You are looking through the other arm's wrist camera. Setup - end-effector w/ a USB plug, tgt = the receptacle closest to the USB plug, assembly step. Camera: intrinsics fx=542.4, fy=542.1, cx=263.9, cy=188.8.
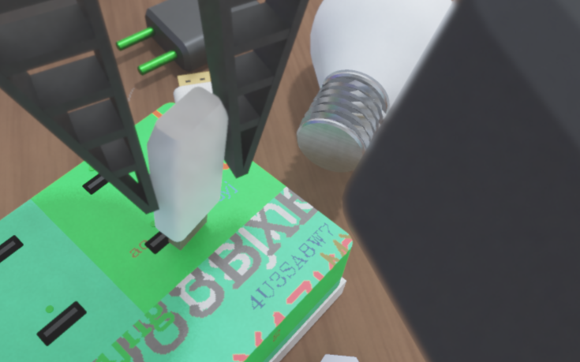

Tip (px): (188, 231)
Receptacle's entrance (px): (166, 235)
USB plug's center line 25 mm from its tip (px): (188, 185)
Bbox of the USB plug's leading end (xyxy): [168, 212, 207, 251]
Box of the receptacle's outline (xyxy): [143, 216, 188, 255]
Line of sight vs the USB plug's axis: 27°
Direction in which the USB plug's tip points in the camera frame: [-0.12, 0.51, 0.85]
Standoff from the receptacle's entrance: 0.4 mm
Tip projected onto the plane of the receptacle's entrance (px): (188, 232)

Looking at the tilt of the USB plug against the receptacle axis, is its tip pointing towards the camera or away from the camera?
Away

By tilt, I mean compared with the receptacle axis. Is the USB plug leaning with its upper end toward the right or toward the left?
Its upper end is leaning toward the right.

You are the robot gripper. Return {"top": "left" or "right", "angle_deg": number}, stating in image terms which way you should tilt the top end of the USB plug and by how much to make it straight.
{"top": "left", "angle_deg": 5}

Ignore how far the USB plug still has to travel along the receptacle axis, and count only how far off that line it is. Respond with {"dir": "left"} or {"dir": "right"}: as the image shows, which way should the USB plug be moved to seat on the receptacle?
{"dir": "left"}

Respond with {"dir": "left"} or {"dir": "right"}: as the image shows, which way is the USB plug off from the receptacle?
{"dir": "right"}

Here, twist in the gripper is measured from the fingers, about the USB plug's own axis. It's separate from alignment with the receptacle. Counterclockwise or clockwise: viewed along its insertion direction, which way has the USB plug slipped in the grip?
It has slipped counterclockwise in the grip.

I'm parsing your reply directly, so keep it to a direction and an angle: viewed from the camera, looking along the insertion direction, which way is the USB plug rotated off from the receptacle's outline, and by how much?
counterclockwise 7°

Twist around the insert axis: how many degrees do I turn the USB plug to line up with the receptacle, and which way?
7°, clockwise
